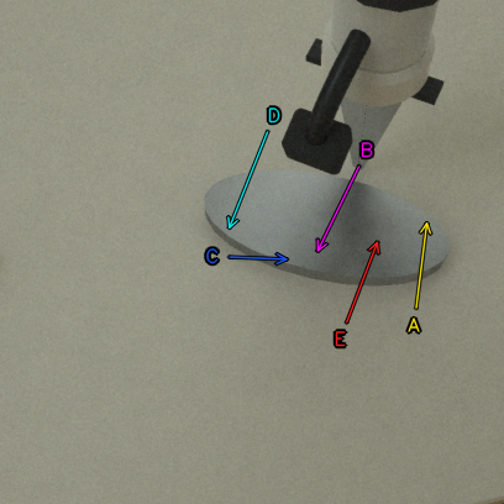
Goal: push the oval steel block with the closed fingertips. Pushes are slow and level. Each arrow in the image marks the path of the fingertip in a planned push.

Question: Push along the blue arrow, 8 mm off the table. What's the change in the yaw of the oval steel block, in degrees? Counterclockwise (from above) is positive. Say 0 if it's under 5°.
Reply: 0
